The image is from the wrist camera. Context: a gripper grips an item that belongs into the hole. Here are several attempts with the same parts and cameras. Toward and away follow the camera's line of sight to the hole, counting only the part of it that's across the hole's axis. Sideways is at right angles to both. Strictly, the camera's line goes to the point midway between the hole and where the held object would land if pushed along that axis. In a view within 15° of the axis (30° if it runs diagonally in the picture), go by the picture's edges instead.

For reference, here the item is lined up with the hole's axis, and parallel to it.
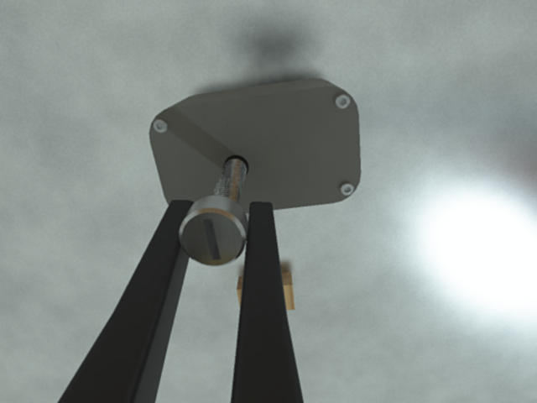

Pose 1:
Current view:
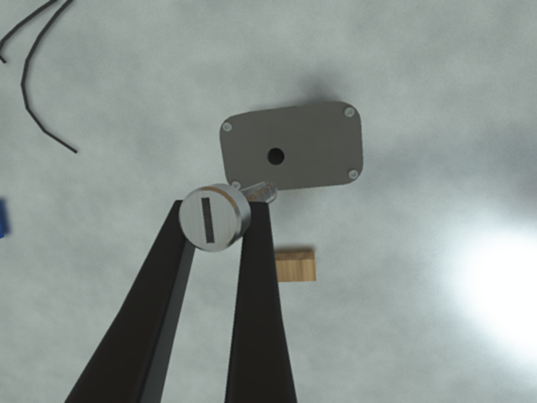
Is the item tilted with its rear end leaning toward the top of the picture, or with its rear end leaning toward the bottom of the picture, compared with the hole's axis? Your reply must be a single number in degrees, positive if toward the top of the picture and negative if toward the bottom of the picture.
7
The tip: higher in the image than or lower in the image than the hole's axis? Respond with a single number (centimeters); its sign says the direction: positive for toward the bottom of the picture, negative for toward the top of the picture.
0.27
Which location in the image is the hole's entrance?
(275, 156)

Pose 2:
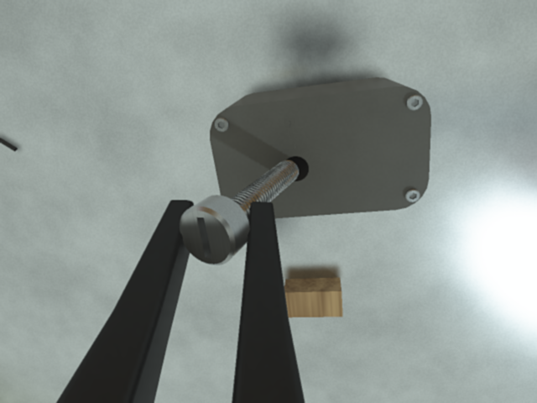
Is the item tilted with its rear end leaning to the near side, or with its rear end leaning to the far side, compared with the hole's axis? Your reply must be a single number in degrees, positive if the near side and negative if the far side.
-3
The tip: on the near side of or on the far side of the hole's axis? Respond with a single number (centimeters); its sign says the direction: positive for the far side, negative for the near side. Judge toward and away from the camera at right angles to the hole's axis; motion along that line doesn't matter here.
0.06
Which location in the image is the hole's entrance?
(295, 168)

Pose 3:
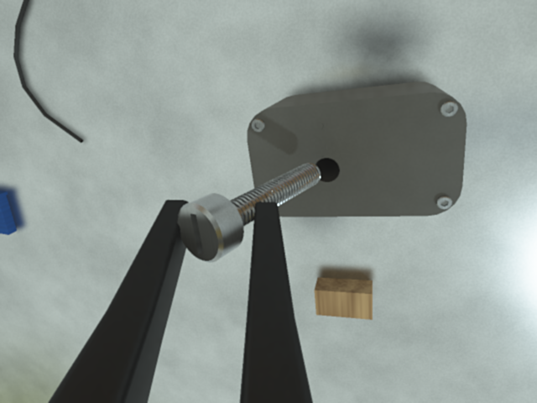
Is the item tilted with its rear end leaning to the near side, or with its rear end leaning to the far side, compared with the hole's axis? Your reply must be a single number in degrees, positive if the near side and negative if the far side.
-8
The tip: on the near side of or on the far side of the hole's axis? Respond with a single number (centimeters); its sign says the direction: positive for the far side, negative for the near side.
0.00
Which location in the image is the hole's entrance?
(326, 170)

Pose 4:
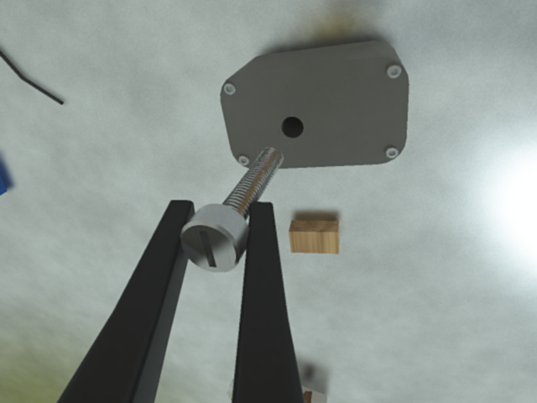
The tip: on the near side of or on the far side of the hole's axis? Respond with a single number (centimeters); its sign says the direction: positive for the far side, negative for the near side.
0.10
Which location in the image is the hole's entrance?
(292, 127)

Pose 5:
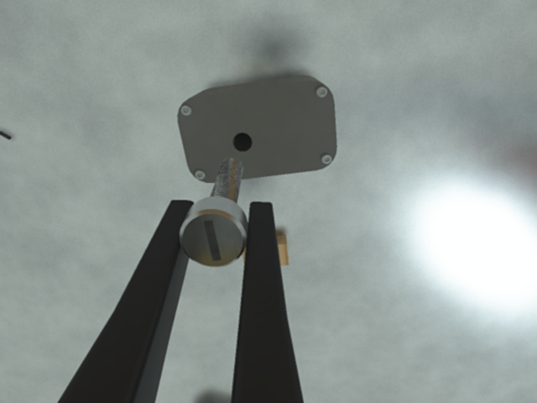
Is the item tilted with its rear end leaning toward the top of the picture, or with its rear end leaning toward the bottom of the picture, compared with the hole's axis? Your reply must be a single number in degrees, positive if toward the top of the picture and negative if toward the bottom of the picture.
-1
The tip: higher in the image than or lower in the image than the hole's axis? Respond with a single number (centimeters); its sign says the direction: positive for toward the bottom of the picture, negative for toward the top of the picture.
-0.20
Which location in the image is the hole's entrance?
(242, 142)

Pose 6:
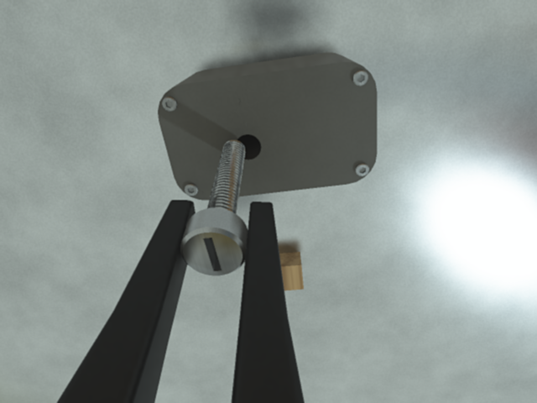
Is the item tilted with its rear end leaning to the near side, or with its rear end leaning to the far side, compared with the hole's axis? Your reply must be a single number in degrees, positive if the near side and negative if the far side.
-8
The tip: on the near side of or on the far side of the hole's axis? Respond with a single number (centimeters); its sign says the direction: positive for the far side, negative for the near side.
0.16
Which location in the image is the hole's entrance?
(248, 147)

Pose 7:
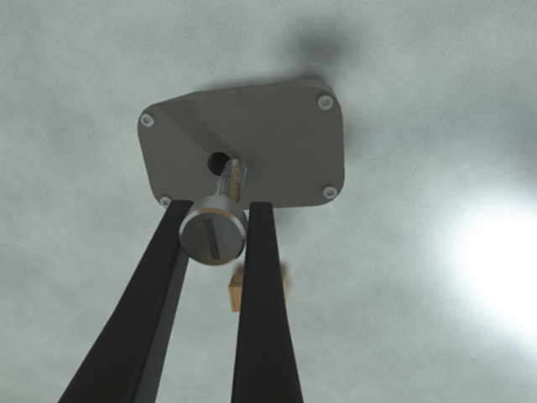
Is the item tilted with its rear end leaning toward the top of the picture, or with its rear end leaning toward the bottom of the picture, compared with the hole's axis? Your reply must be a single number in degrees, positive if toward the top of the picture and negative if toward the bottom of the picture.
0
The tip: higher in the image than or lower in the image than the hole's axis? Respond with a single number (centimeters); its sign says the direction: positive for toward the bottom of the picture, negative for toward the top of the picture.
0.07
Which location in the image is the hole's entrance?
(219, 164)
